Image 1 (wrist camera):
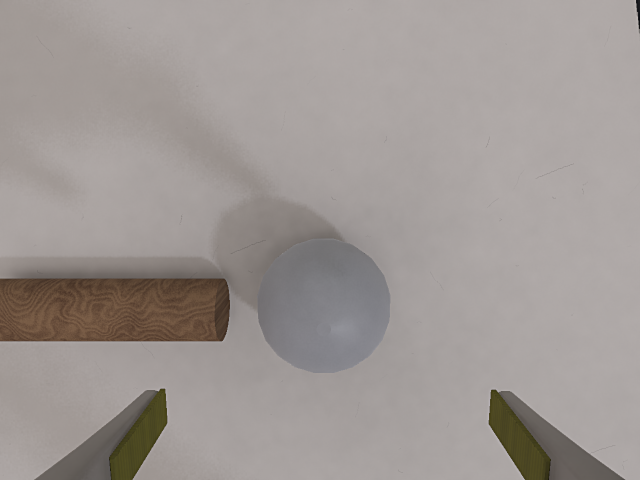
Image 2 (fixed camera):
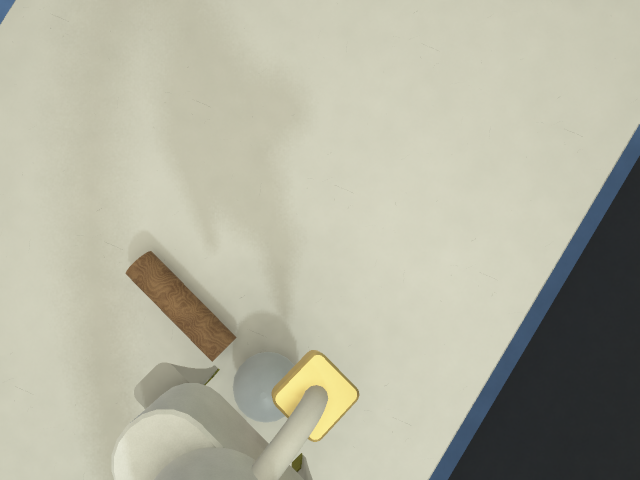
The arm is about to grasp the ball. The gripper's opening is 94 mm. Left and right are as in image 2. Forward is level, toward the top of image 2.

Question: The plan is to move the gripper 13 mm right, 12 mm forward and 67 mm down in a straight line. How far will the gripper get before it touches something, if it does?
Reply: All the way
